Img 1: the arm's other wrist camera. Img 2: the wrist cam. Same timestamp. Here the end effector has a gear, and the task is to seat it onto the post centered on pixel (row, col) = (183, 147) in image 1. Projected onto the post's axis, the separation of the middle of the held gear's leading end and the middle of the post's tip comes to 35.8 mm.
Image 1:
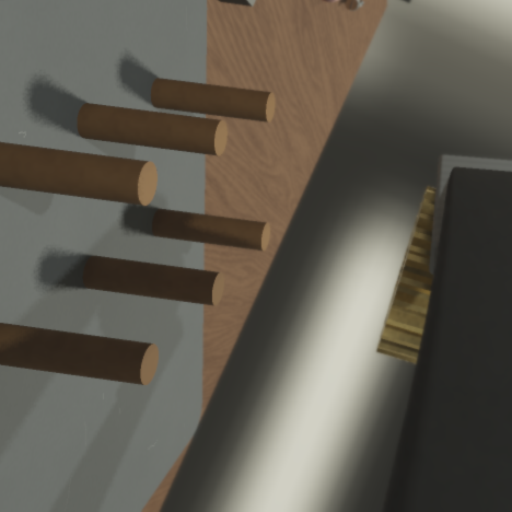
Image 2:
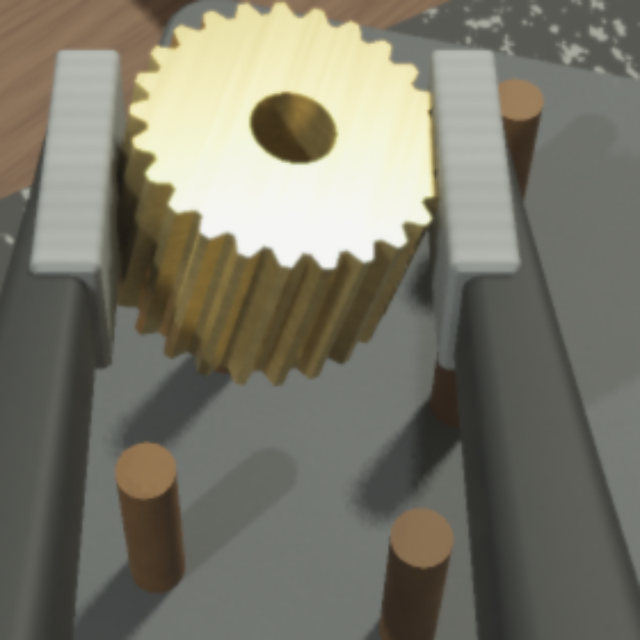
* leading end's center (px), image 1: (401, 268)
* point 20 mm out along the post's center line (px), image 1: (289, 202)
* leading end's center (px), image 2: (248, 253)
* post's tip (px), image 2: (145, 470)
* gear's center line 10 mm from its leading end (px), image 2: (272, 186)
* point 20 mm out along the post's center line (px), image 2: (133, 371)
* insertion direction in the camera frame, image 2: [0.00, 0.63, 0.78]
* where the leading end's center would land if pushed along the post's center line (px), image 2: (252, 447)
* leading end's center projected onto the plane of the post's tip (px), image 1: (164, 236)

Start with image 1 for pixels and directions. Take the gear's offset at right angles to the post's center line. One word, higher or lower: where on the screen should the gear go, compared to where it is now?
higher

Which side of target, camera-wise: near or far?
Far.

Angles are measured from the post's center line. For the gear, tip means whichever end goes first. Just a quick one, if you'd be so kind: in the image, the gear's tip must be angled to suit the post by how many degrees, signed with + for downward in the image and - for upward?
+10°

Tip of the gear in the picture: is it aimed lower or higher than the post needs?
higher

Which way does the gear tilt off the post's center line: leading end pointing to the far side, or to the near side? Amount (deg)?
7° to the near side

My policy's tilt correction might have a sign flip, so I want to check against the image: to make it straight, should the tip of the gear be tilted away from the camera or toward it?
The tip should be tilted away from the camera.
